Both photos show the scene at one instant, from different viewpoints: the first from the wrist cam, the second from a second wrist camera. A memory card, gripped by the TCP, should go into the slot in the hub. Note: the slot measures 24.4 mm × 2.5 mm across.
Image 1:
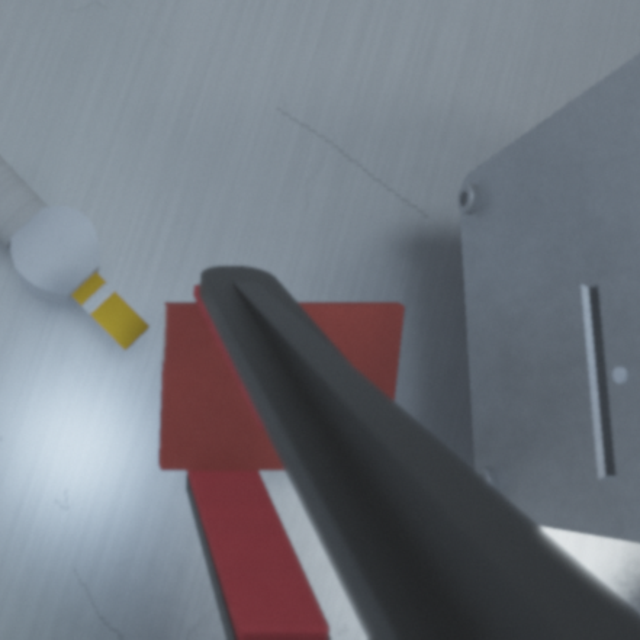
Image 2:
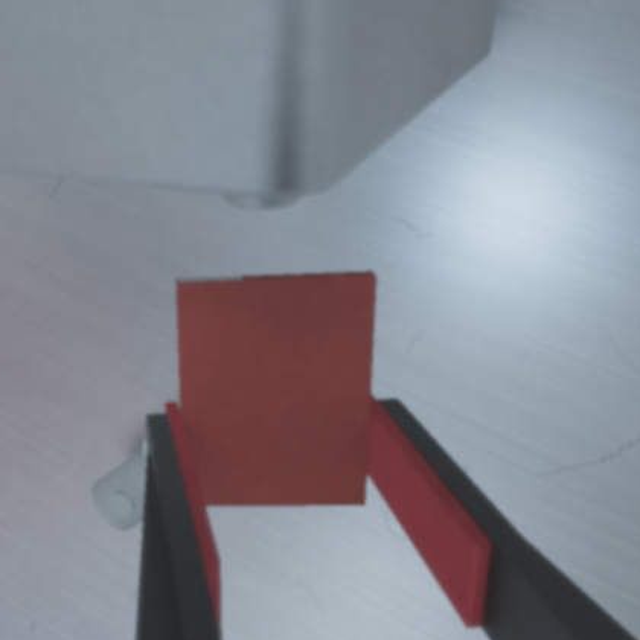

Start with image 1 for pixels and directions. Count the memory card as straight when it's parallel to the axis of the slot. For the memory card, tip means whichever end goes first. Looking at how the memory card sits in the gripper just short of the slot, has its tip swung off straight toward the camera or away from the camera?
Its tip has swung 3° away from the camera.

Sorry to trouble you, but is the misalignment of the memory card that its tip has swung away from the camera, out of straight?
Yes

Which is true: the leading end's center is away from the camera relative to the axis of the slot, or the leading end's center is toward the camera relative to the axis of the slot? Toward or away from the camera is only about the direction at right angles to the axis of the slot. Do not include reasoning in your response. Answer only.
away

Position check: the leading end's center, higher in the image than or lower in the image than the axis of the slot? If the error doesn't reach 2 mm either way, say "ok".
lower

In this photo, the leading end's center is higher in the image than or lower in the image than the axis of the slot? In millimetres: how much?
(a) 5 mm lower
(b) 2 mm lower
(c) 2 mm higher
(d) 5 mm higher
b

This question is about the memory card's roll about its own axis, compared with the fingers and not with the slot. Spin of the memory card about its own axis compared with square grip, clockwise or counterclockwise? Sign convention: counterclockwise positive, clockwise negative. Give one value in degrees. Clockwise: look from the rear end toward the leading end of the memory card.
6

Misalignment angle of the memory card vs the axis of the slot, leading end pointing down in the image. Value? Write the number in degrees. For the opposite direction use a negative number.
-3

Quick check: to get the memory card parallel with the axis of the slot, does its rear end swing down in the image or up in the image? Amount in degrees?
3° up

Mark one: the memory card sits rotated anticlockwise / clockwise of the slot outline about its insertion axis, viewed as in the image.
clockwise
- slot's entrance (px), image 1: (598,378)
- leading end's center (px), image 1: (393,387)
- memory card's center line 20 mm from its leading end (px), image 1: (248,387)
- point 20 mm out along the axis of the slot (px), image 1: (438,371)
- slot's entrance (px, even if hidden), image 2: (244,91)
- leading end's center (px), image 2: (274,276)
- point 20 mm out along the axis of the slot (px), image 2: (239,267)
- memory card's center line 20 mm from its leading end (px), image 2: (272,423)
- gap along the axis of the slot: 23 mm
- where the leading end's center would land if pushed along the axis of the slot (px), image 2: (282,81)
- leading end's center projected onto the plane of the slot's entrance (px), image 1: (566,395)
